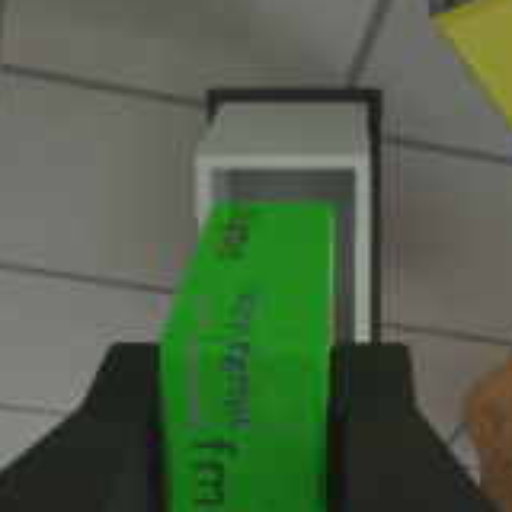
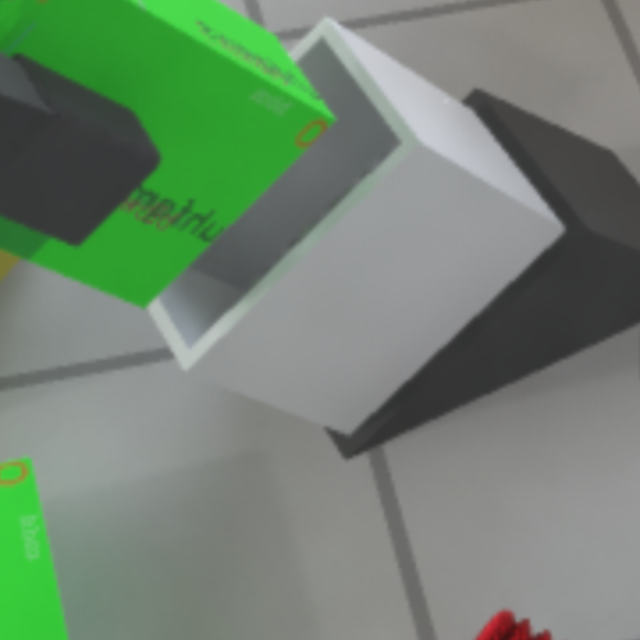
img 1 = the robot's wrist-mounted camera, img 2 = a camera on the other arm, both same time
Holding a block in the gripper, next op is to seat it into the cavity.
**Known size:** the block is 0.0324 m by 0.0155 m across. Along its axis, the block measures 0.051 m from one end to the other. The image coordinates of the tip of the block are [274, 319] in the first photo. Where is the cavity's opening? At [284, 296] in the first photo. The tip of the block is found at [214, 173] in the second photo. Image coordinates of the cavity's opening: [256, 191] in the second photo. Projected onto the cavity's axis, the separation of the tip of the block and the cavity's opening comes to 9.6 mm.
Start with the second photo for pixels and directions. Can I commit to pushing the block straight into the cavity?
Yes. It's lined up and straight, so push it straight in.
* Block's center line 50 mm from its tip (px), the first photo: [245, 500]
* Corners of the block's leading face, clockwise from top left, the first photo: [219, 208], [326, 208], [327, 426], [225, 426]
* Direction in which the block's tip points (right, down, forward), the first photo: [0.00, -0.25, 0.97]
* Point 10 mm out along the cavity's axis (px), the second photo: [209, 167]
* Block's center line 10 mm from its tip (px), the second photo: [164, 147]
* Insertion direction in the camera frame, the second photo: [0.55, 0.37, 0.75]
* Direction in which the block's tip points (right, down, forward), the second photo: [0.55, 0.37, 0.75]
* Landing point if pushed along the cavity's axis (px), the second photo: [259, 196]
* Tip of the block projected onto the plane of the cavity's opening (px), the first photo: [278, 295]
